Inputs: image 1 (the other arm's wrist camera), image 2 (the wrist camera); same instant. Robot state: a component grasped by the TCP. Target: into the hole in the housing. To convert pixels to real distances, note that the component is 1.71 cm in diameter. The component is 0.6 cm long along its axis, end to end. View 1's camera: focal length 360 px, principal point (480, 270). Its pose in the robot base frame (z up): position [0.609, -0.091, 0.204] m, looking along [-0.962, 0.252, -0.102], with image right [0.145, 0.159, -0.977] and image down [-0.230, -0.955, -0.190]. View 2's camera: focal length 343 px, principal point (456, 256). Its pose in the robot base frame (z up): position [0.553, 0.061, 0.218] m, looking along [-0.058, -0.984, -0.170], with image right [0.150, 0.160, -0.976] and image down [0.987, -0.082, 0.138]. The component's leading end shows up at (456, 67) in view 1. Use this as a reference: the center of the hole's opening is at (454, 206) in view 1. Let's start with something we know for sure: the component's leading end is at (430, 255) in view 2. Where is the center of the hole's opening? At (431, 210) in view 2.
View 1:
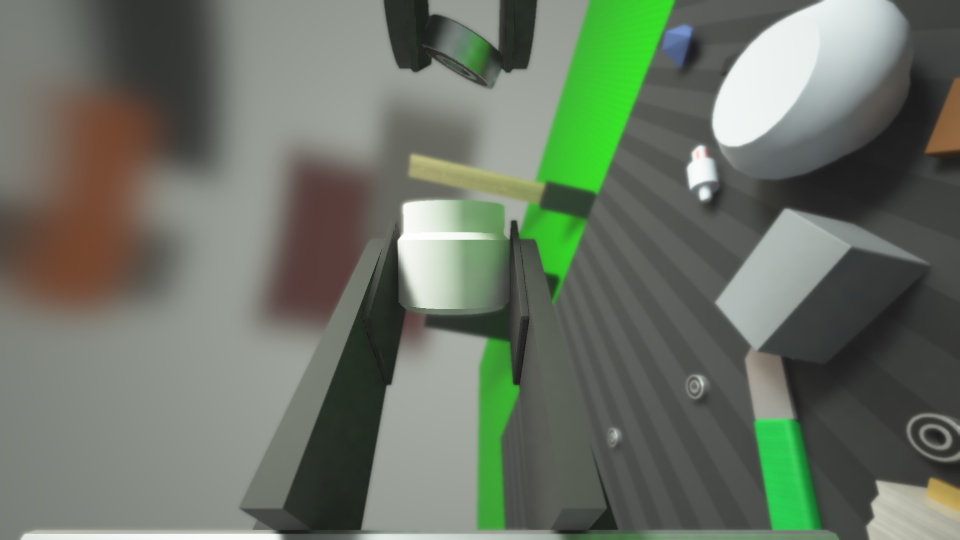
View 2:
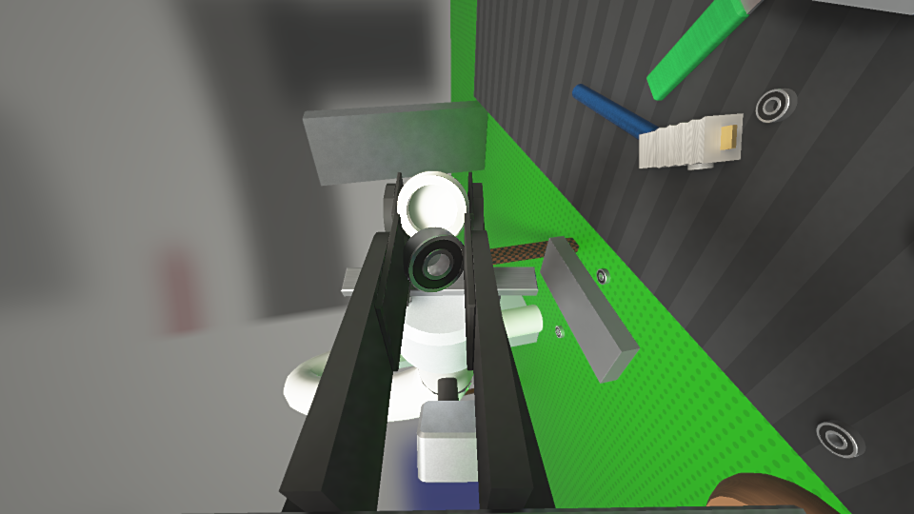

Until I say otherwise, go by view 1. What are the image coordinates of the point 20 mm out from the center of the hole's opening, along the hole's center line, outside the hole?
(454, 121)

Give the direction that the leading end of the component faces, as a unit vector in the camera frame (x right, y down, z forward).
[-0.46, 0.84, 0.29]

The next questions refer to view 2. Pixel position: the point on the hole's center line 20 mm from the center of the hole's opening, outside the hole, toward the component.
(427, 217)

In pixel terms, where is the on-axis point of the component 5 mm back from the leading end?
(437, 263)

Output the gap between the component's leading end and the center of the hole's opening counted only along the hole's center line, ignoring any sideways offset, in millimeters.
28 mm

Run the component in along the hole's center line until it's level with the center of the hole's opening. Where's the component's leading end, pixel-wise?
(435, 237)

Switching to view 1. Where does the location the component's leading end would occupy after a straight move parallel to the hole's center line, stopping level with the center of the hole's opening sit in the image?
(457, 201)

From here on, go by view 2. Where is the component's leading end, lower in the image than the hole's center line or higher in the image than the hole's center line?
lower

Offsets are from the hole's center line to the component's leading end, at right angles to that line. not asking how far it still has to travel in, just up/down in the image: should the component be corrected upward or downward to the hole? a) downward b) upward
b

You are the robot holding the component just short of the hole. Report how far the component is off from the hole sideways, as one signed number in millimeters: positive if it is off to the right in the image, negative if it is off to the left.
+1 mm

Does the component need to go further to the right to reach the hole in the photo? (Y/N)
N

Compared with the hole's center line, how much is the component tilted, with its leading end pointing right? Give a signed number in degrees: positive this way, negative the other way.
-27

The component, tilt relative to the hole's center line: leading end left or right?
left

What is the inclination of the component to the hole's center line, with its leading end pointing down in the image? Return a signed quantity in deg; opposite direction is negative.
-14

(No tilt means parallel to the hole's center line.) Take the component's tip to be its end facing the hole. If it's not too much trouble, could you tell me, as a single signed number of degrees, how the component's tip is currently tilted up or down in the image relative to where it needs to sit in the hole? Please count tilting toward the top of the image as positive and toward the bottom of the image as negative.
+14°

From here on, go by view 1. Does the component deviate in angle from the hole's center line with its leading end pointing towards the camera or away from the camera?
away

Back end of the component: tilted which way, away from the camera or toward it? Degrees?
Toward the camera, 17°

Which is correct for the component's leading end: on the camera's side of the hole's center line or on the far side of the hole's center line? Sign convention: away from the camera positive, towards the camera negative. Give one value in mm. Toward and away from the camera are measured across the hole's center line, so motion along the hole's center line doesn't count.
-10

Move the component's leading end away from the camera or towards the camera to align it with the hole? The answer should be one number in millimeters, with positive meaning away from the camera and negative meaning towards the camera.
10
